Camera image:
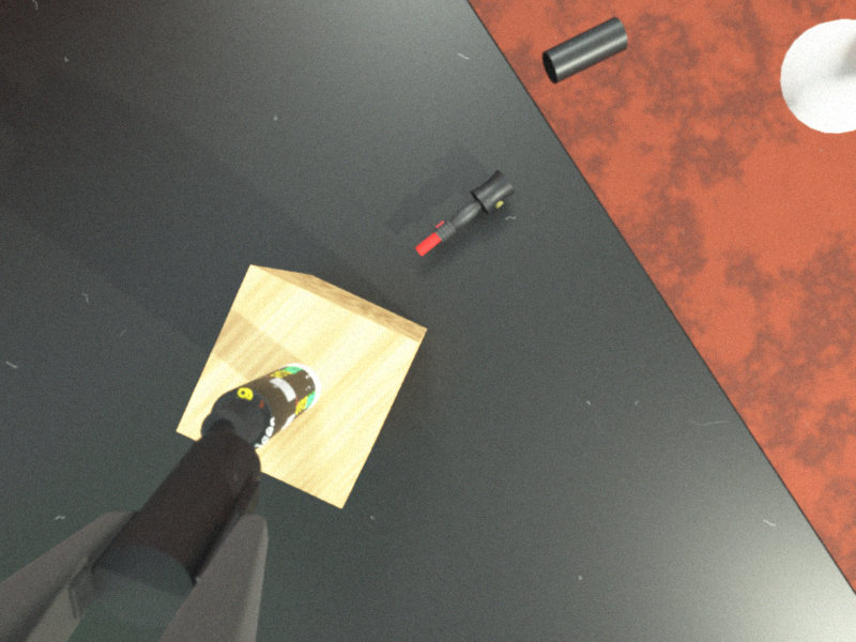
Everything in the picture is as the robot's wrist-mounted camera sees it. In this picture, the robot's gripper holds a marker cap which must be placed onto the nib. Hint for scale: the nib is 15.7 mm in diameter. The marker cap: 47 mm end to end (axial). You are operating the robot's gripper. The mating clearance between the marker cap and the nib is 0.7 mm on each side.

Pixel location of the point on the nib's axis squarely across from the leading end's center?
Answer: (200, 445)

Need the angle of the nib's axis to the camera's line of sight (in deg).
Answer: 25 degrees

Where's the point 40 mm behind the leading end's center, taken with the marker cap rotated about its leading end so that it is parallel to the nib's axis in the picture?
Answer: (156, 516)

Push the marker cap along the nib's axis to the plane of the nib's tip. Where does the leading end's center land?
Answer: (232, 459)

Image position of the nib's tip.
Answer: (209, 440)

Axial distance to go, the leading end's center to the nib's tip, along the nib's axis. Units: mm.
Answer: 6.1 mm

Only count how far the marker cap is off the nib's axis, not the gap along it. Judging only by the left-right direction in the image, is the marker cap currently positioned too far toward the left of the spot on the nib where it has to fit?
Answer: No

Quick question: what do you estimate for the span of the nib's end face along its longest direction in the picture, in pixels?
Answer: 16 px

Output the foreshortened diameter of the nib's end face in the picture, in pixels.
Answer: 16 px

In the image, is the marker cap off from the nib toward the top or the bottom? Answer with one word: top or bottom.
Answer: bottom

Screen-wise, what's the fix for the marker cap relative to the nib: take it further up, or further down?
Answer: Take it further up on the screen.

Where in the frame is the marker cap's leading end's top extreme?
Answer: (220, 431)

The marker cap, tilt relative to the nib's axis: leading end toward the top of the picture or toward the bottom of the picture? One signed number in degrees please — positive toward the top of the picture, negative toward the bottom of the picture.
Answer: 16

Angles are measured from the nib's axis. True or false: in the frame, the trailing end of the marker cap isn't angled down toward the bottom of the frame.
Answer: False

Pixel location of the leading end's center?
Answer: (225, 464)

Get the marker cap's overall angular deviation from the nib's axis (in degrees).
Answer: 16 degrees
